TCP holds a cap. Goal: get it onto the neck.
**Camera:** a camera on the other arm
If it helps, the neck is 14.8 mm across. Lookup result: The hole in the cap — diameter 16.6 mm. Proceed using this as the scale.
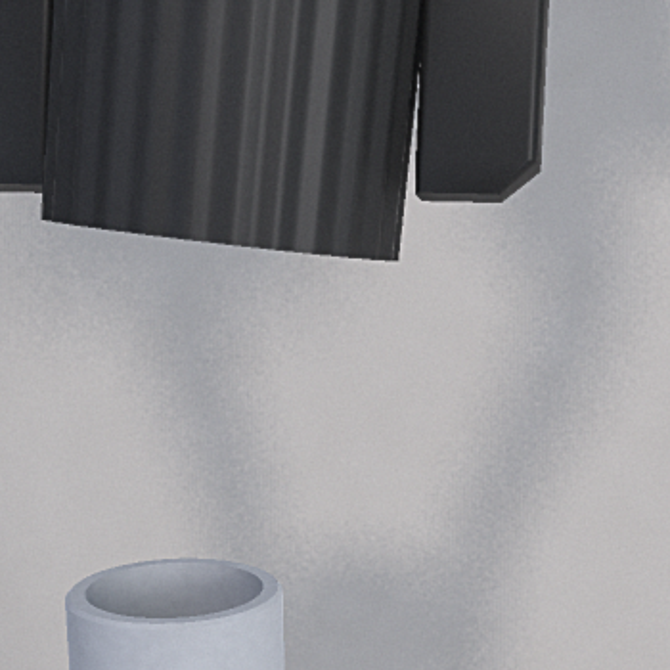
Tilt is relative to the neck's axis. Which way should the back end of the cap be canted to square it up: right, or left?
It should be canted left.
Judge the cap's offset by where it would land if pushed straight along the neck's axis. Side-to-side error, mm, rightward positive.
4.0 mm
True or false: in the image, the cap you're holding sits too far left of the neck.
False
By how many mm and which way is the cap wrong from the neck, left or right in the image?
4.0 mm right
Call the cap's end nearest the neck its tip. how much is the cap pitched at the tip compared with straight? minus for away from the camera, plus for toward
+3°
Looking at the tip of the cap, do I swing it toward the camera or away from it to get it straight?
Away
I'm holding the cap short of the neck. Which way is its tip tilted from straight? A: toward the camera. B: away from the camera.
A
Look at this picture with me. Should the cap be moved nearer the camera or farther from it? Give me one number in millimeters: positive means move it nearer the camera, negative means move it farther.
-1.8 mm
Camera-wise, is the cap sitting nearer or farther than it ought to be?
nearer
